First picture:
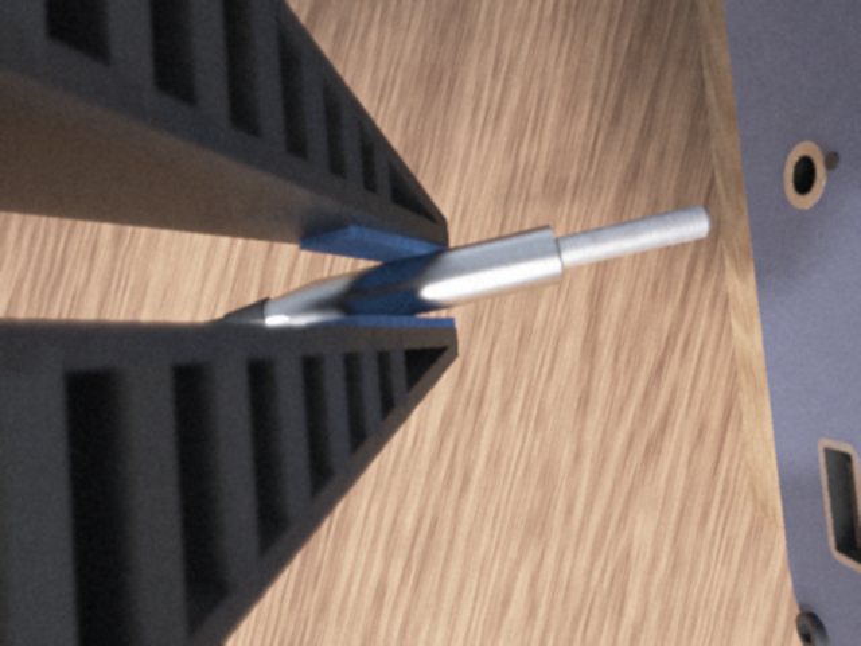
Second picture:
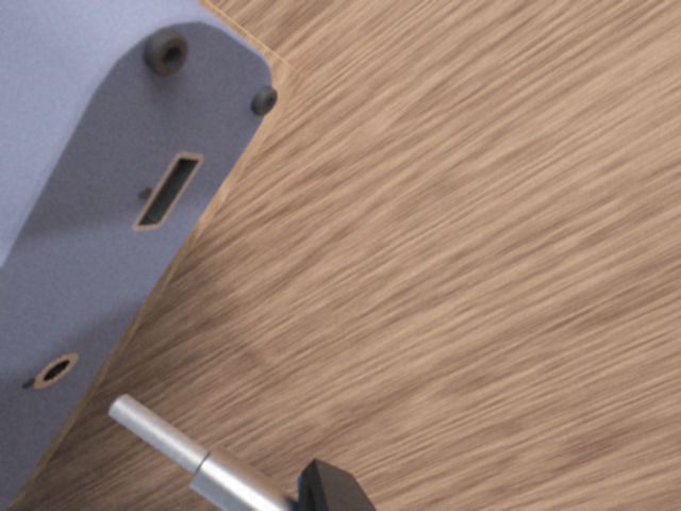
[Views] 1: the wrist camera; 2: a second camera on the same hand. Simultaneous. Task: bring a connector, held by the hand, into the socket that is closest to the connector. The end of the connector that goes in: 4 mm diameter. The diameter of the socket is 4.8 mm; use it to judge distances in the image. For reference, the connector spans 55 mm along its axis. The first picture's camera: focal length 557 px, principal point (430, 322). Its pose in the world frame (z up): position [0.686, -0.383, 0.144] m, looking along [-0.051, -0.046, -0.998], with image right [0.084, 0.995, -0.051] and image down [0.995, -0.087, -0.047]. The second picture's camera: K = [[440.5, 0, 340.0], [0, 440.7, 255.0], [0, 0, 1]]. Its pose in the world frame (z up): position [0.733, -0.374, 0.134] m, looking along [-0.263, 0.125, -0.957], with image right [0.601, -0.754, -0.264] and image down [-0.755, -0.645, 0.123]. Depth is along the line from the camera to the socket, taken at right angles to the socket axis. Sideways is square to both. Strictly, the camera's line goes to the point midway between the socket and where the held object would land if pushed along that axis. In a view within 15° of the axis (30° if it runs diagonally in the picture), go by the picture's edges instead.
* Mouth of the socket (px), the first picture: (803, 175)
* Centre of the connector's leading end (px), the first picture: (705, 219)
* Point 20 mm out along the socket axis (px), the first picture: (632, 192)
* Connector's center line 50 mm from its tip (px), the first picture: (308, 310)
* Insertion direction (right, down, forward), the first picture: [1.00, -0.09, -0.05]
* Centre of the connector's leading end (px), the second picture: (115, 402)
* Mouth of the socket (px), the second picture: (56, 370)
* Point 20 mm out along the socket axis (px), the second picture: (138, 452)
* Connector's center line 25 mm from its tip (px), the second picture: (240, 490)
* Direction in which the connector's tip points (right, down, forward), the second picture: [-0.84, -0.53, 0.08]
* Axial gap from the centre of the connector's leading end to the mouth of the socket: 12.0 mm
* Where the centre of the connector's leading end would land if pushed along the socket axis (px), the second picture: (66, 353)
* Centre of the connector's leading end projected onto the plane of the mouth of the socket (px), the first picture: (809, 210)

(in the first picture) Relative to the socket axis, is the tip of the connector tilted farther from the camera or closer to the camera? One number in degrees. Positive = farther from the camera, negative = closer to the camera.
-3

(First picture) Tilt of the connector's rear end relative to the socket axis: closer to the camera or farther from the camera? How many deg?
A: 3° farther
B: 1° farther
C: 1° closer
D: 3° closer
A

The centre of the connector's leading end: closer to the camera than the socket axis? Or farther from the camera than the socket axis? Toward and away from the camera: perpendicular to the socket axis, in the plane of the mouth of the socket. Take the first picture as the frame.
Closer

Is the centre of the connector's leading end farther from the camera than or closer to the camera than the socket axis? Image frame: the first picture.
Closer

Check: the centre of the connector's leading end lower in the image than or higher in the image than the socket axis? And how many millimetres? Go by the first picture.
Lower, 4.1 mm

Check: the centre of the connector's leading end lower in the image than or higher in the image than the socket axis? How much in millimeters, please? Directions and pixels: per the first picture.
Lower, 4.1 mm

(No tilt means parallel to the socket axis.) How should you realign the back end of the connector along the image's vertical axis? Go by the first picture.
Tilt it up
